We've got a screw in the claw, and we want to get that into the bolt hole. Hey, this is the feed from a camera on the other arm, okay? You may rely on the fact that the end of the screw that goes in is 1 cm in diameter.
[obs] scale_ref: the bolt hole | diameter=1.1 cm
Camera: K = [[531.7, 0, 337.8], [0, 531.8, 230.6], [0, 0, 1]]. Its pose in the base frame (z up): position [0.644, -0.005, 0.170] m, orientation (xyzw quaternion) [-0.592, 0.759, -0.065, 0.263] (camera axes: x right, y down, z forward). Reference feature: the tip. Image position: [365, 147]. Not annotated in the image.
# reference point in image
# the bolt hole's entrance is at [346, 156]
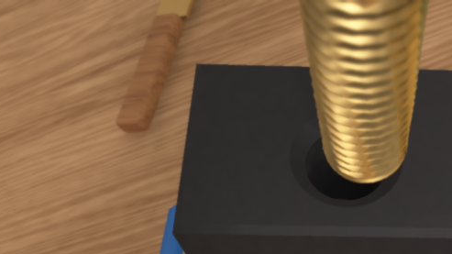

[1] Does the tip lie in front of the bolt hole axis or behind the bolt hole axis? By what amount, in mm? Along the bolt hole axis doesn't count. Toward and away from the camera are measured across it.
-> in front, 2.7 mm
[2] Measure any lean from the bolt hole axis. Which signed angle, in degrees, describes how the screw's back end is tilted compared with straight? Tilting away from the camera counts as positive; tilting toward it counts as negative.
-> -5°
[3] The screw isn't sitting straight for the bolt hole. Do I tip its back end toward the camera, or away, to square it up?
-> Away
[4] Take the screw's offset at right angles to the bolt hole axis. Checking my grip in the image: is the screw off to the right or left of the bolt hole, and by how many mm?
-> Right, 2.2 mm
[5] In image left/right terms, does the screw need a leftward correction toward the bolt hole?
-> Yes
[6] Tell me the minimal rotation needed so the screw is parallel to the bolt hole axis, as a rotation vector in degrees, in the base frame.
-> [5, 3, 2]
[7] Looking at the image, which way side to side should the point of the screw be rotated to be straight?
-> Left
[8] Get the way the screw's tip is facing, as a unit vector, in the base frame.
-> [0.16, 0.24, -0.96]
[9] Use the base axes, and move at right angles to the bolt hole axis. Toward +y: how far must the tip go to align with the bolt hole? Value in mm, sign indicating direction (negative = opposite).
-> 1.3
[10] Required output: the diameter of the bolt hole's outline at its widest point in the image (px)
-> 83 px
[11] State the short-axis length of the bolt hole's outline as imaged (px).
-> 71 px
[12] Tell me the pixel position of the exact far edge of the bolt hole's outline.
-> [350, 122]
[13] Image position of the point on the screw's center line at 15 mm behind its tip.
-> [364, 69]
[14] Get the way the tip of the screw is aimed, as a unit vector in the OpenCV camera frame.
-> [0.05, 0.33, 0.94]
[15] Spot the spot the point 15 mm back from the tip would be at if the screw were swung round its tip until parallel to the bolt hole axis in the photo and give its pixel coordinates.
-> [377, 59]
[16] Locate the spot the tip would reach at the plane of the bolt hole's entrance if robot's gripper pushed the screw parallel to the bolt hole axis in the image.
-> [361, 175]
